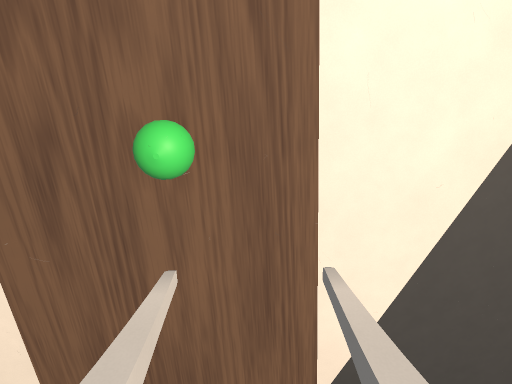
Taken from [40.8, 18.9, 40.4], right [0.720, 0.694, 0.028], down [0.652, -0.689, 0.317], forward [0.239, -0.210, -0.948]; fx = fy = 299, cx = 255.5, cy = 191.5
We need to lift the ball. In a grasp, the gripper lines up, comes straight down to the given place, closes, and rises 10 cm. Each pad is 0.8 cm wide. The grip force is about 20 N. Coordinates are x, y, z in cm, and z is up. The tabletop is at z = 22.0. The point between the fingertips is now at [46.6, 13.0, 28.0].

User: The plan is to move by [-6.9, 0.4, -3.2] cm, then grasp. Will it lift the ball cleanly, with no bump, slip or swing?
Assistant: No

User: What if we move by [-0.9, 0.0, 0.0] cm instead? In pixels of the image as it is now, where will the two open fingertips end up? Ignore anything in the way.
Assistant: [161, 264] and [309, 261]

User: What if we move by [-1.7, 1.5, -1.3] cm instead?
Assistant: [175, 221] and [316, 219]
